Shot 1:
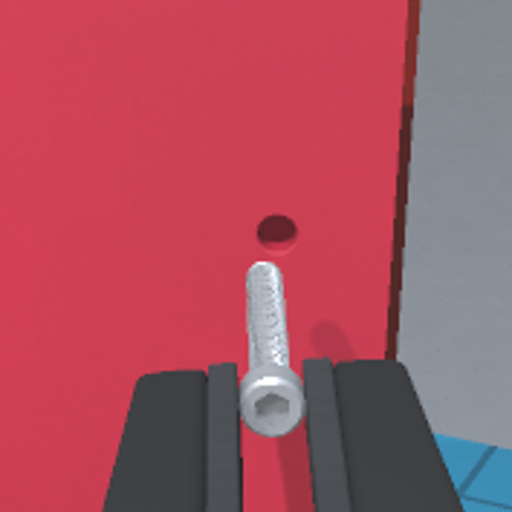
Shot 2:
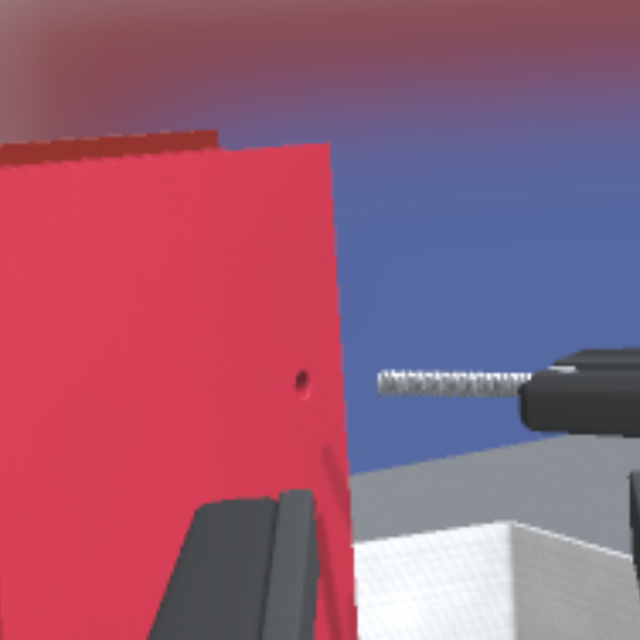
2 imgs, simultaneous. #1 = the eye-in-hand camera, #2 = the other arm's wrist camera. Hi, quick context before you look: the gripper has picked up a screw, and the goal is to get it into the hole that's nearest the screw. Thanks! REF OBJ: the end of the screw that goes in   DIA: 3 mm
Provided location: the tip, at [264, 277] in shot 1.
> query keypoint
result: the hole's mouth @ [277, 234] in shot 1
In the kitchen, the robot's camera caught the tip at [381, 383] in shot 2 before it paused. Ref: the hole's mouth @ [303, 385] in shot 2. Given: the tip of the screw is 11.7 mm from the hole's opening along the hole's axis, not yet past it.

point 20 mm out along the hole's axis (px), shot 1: [275, 322]
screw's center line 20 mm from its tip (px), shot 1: [270, 380]
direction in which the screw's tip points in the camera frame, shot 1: [0.06, -0.36, 0.93]
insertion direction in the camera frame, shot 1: [0.09, -0.35, 0.93]
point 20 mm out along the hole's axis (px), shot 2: [447, 387]
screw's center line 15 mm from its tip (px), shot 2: [495, 384]
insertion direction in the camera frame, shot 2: [-0.85, 0.00, 0.52]
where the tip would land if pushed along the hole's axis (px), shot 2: [298, 382]
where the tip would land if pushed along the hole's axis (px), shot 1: [265, 228]

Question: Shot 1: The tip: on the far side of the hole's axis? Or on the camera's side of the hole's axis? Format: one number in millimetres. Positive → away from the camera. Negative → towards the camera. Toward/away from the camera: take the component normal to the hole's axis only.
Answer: -0.5

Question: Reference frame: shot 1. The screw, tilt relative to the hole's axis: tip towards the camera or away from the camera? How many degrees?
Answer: 0°

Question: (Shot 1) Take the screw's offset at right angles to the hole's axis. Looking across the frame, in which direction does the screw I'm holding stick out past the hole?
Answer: To the left.

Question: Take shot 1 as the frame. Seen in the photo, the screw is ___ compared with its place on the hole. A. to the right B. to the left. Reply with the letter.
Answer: B
